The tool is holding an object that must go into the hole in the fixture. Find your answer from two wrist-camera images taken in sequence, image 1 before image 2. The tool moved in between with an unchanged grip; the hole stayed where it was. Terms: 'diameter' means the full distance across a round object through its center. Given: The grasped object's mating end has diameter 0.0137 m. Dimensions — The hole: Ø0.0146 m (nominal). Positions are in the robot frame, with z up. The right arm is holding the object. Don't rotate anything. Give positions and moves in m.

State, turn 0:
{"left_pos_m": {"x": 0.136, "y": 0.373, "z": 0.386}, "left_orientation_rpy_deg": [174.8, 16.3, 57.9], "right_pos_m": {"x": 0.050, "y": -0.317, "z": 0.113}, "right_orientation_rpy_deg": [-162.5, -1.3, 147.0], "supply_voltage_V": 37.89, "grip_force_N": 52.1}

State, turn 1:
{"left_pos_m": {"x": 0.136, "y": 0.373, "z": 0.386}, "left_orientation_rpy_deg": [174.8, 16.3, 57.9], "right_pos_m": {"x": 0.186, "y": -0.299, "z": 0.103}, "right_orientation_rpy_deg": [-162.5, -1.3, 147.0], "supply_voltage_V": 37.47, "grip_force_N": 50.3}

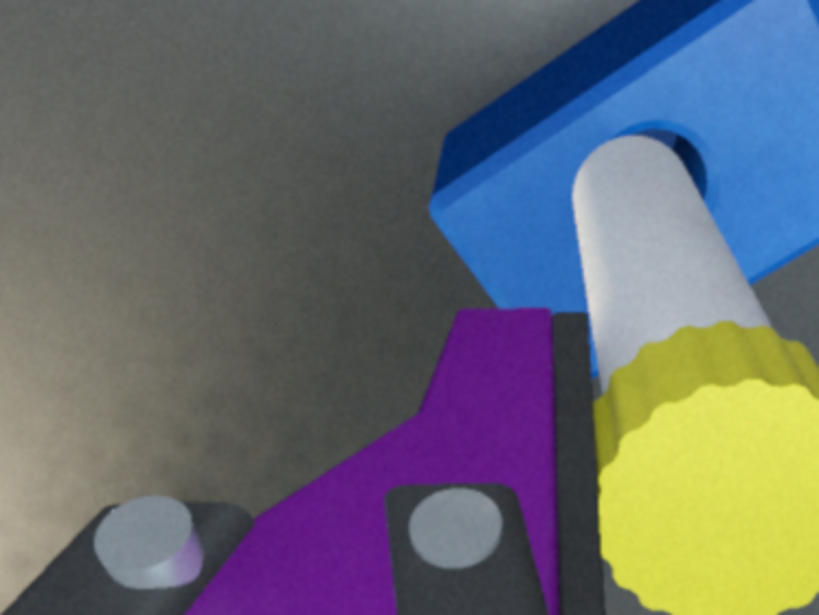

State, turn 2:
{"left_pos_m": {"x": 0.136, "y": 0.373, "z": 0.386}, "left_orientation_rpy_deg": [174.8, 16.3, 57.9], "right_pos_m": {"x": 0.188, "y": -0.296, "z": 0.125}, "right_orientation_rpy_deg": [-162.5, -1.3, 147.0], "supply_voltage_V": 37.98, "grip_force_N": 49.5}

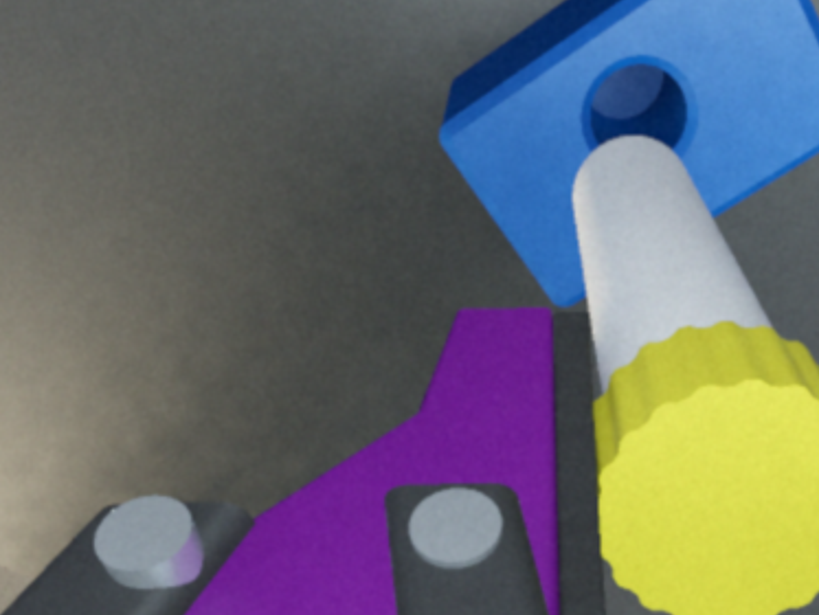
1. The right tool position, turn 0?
{"x": 0.050, "y": -0.317, "z": 0.113}
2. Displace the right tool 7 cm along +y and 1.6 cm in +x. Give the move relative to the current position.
{"x": 0.016, "y": 0.070, "z": 0.000}
